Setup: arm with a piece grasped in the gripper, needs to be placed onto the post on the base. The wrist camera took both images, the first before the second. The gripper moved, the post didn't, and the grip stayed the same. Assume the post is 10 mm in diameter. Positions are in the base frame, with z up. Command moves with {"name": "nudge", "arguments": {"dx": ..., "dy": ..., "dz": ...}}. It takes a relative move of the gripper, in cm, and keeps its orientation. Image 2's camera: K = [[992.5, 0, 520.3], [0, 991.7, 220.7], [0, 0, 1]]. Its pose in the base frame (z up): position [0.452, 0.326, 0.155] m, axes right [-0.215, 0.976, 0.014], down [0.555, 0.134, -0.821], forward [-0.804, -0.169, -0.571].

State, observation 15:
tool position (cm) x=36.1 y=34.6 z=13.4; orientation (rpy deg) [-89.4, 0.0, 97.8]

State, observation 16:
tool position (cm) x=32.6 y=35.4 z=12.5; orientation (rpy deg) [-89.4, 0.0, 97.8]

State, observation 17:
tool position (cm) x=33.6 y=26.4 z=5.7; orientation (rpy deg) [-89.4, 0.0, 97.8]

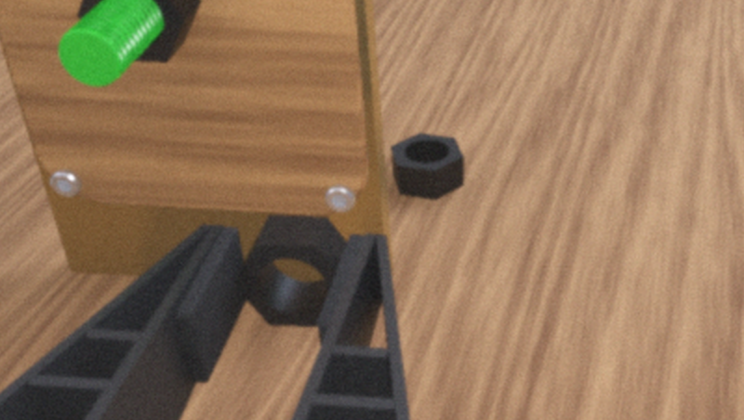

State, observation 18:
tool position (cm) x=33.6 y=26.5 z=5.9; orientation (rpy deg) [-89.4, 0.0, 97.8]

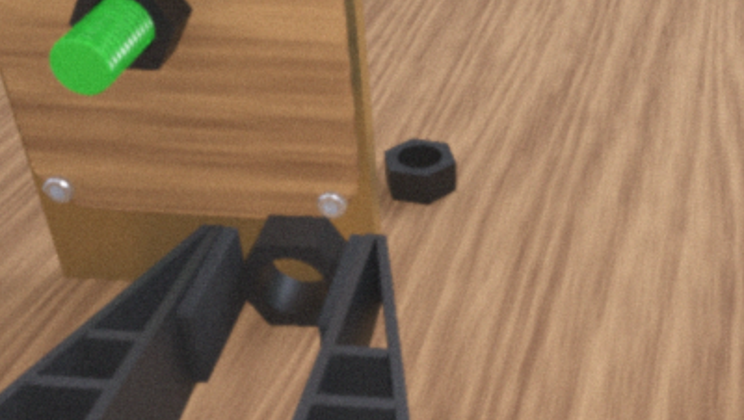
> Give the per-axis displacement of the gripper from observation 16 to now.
x=1.0 y=-8.9 z=-6.6
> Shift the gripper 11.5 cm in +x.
{"name": "nudge", "arguments": {"dx": 11.5, "dy": 0.0, "dz": 0.0}}
